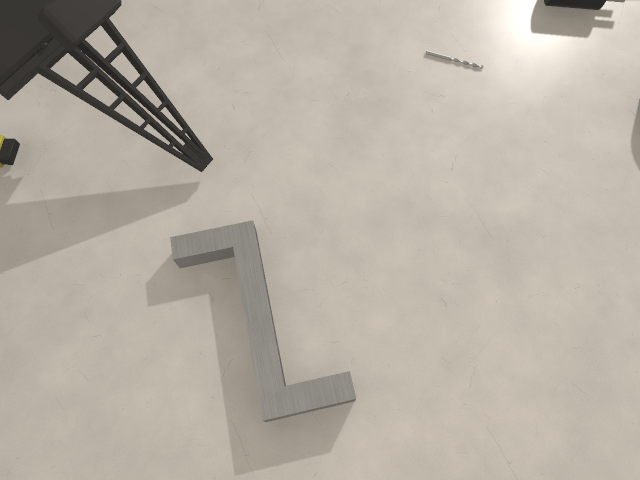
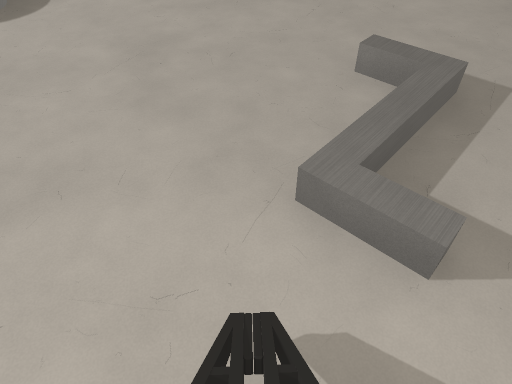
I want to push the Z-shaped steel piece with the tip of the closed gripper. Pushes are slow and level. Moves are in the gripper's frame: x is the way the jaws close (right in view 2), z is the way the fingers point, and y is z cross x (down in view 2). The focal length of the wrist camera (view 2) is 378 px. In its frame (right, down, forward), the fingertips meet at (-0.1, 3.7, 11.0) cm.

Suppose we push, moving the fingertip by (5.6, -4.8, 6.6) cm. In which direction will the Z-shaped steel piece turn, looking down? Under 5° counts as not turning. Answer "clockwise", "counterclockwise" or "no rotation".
no rotation
